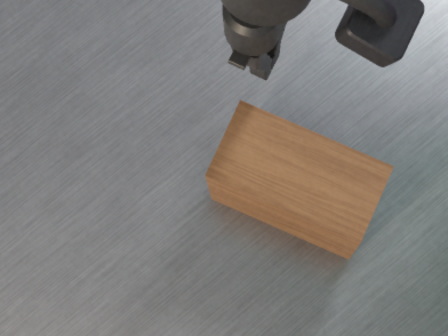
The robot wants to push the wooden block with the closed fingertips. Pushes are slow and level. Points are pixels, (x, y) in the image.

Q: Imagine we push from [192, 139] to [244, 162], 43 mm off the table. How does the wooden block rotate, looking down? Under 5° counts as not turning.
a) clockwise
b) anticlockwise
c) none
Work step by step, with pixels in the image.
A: In the image, it goes mostly right.
The center of mass is at [297, 183].
The push's line passes through the center of mass.
Pushing right, through the center of mass, slides it with almost no turn.
Answer: c
